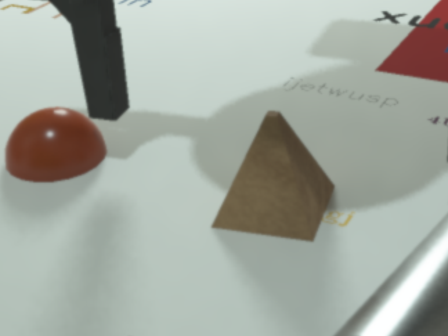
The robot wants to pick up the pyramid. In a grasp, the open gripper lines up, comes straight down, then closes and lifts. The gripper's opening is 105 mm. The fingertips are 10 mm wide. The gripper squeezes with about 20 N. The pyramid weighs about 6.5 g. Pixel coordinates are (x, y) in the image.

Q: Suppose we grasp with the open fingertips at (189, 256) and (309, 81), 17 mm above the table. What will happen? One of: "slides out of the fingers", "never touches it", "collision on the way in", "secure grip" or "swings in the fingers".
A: secure grip
